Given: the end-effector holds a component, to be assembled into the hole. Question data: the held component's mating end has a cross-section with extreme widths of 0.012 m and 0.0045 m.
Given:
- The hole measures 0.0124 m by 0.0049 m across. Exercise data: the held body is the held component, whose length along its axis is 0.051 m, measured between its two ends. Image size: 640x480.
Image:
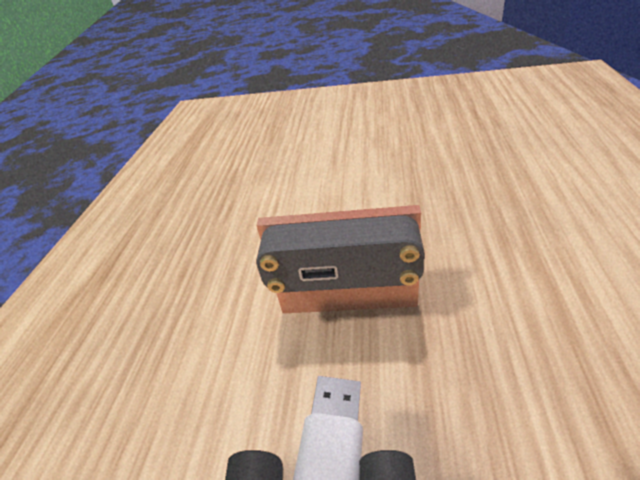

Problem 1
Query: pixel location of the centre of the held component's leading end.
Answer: (339, 382)

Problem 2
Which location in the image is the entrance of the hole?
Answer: (318, 273)

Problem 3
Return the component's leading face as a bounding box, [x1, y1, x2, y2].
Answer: [317, 374, 361, 390]

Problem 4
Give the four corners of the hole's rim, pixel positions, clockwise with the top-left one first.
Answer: (300, 269), (334, 267), (336, 277), (302, 279)

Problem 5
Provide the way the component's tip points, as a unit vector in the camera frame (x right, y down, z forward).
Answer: [0.15, -0.59, 0.80]

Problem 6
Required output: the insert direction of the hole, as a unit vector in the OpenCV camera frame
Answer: [0.04, -0.65, 0.76]

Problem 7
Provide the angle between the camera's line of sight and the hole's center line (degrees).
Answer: 45.5

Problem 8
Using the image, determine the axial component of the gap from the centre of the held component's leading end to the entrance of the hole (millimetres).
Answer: 44.8

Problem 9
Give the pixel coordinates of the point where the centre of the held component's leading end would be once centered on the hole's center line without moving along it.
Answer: (311, 387)

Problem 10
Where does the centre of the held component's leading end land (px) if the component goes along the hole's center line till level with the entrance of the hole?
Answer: (340, 268)

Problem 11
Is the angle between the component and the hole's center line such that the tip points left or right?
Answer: right

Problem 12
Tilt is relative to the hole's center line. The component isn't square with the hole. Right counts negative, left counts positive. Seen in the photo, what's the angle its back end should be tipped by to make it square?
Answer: -6.2°

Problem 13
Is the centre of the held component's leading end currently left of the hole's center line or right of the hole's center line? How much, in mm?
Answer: 7.8 mm right

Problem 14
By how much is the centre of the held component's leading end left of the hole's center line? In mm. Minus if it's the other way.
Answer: -7.8

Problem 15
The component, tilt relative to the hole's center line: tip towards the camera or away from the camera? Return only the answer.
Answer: away

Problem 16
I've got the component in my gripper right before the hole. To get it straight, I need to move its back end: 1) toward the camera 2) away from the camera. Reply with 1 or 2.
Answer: 2

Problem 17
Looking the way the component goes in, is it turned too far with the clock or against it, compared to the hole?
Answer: With it

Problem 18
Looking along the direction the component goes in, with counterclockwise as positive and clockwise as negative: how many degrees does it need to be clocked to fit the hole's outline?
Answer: 7.6°

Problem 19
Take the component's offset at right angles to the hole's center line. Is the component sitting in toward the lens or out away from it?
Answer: in

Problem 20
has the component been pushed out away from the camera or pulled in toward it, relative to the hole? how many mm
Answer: pulled in toward the camera, 2.9 mm
